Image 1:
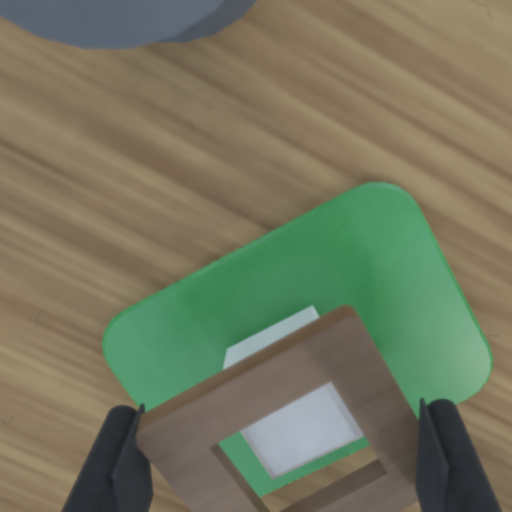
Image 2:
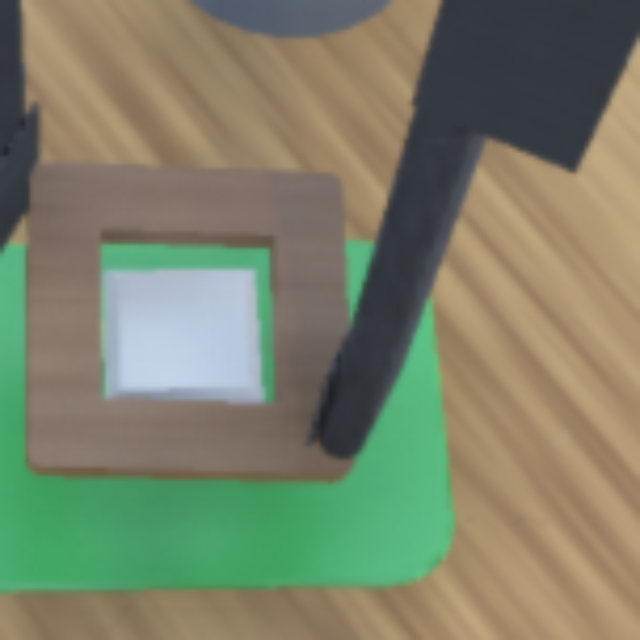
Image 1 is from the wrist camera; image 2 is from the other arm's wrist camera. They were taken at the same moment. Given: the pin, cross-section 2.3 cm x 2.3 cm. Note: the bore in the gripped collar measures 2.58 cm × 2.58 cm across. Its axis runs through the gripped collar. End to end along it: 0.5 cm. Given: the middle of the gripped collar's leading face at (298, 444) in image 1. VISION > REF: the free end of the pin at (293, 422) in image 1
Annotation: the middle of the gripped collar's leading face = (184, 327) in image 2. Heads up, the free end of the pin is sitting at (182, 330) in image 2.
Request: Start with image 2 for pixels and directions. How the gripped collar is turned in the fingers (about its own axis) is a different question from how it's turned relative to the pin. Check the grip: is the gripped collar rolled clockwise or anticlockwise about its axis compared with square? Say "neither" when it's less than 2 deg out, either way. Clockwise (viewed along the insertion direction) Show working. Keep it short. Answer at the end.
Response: Across its leading end, its midline runs from (25, 322) to (341, 332)
Square in the fingers, that would run from (43, 254) to (327, 400)
So it's rolled about 27° anticlockwise
Answer: Anticlockwise

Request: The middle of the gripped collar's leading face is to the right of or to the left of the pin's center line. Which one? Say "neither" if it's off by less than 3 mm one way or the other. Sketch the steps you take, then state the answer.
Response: Leading end at (184, 327), pin at (182, 330)
Gap along the axis ≈ 4.9 mm
Pushed straight on, it lands at (183, 343)
Its miss has a component of 1.5 px to the right
Scale that way ≈ 6.73 px/mm
Offset = 1.5 / 6.73 = 0.2 mm
Answer: neither

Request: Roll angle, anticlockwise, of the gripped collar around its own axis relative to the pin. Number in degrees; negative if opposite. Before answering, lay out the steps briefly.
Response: Across its leading end, its midline runs from (25, 322) to (341, 332)
Matched to the pin, that would run from (25, 323) to (341, 330)
So it's rolled about 1° clockwise
Answer: -1

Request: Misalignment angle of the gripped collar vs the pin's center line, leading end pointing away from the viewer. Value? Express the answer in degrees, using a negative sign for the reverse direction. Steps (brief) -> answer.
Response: Leading end at (184, 327)
10 mm back along its center line: (195, 301)
If it were straight, that would be at (188, 293)
The difference has a component of 7.0 px toward the viewer
At about 6.22 px/mm, that's 7.0 / 6.22 = 1.1 mm
Its back end leans asin(1.1 / 10) = 6° that way, so its leading end points away from the viewer
Answer: 6

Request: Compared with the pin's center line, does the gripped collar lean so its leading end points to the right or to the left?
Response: Left

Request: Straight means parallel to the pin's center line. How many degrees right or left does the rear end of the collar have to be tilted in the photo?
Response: 6° left.

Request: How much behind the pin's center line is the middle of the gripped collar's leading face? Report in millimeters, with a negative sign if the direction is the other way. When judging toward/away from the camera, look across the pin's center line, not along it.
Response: -2.0

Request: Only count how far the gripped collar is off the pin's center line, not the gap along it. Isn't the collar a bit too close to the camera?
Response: Yes
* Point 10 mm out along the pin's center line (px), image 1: (293, 452)
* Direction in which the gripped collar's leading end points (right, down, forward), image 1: [-0.16, -0.37, 0.92]
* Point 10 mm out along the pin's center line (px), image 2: (186, 298)
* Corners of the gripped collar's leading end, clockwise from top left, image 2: (26, 175), (334, 187), (348, 484), (24, 476)
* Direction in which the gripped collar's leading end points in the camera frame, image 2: [-0.10, 0.28, 0.96]
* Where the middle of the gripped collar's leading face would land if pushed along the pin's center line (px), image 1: (297, 429)
